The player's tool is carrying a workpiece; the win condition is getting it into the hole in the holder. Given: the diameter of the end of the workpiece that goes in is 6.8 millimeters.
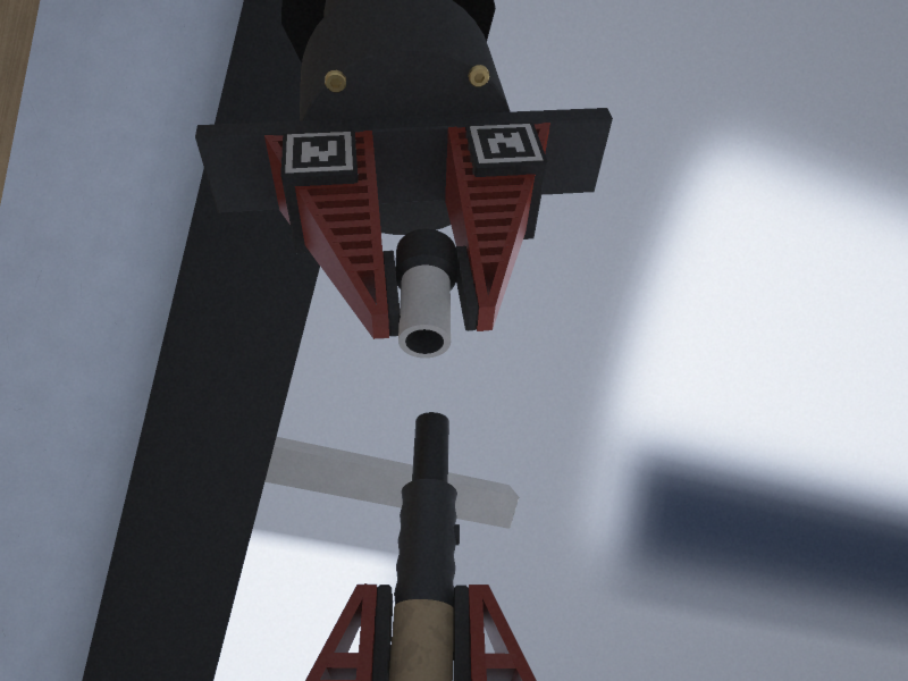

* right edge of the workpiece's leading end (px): (449, 421)
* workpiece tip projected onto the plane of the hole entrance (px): (433, 372)
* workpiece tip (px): (432, 420)
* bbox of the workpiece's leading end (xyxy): [415, 411, 449, 428]
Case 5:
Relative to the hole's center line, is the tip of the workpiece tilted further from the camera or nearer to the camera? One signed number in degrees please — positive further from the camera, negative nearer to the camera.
-3.0
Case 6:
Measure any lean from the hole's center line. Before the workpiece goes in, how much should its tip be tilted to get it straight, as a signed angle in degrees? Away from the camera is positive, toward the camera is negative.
+3.0°
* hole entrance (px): (424, 341)
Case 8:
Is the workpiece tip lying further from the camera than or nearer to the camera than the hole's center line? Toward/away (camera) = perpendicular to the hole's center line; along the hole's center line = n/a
further
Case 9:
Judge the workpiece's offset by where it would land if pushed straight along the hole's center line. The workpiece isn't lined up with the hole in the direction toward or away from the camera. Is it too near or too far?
Too far
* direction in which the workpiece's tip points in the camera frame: [0.03, -0.80, 0.60]
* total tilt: 3.5 deg
